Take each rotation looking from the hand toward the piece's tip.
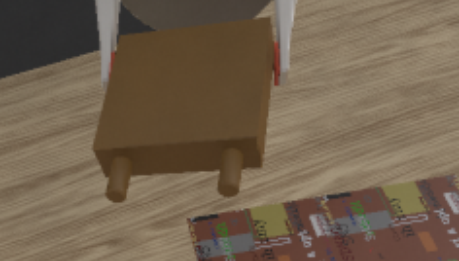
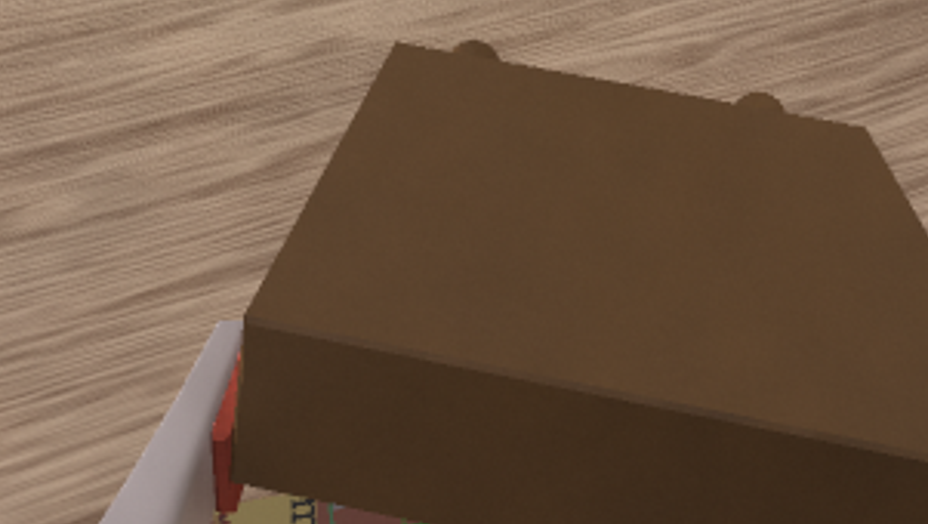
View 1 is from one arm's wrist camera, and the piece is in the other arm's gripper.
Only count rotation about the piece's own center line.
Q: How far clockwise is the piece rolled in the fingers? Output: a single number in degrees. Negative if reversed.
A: 9
